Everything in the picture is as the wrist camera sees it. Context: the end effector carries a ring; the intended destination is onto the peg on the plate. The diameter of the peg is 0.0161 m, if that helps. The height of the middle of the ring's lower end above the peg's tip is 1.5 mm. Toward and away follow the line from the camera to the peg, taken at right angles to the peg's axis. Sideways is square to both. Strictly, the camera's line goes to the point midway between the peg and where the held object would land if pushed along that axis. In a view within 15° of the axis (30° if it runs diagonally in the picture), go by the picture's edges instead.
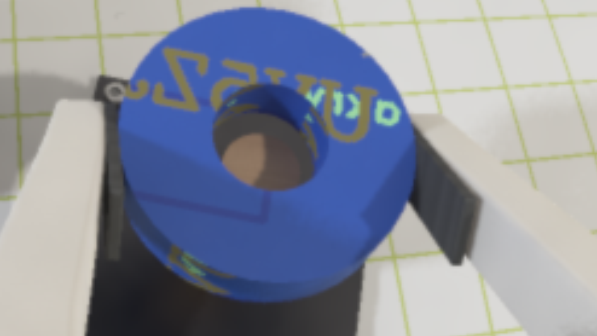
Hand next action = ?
It's lined up and straight, so push it straight on.

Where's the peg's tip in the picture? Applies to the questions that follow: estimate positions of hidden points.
[261, 170]

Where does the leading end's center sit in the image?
[258, 163]

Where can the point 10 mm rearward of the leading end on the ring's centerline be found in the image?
[269, 140]

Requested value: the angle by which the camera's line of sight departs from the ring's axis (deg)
28 degrees

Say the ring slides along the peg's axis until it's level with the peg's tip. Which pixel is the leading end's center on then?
[257, 166]

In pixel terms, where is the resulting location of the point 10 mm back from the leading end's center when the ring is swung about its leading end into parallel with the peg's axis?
[269, 140]
